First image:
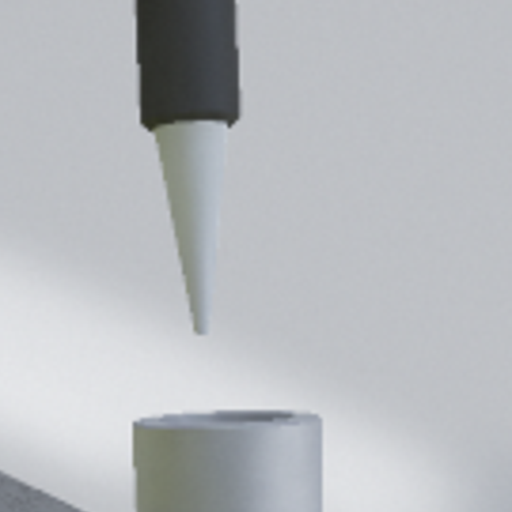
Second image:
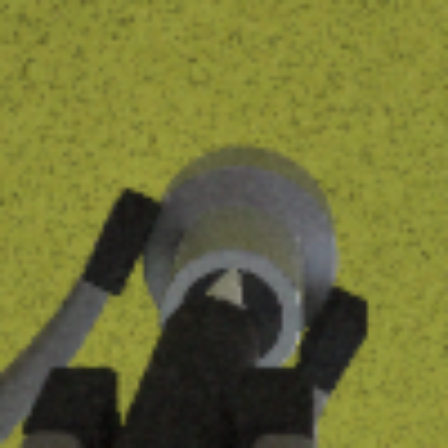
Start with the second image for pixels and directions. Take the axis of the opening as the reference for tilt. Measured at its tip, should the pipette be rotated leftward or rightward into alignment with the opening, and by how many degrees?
Leftward, 3°

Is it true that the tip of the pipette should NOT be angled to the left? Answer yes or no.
no

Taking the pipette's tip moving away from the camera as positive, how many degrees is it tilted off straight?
-2°

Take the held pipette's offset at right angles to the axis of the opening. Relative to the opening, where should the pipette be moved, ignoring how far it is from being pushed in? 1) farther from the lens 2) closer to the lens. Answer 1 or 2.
1

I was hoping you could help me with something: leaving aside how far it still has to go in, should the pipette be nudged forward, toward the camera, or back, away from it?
back
